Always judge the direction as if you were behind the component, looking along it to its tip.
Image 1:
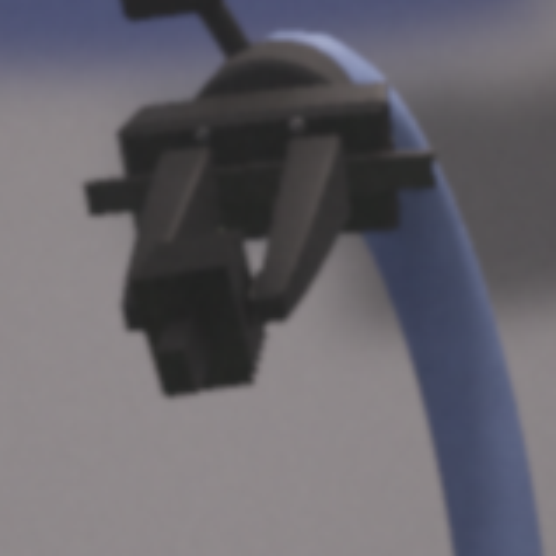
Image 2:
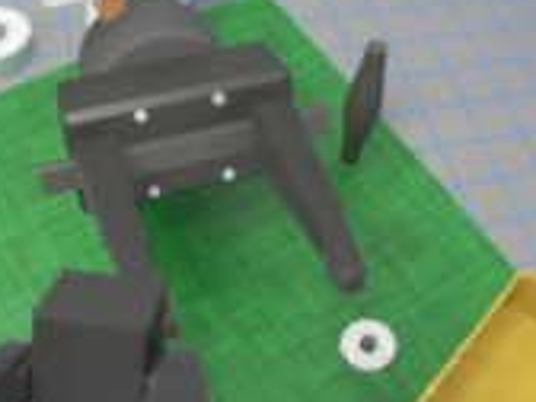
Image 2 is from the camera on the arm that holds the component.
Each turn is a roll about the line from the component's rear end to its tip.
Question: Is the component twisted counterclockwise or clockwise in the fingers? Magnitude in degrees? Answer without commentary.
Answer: Clockwise, 6 degrees
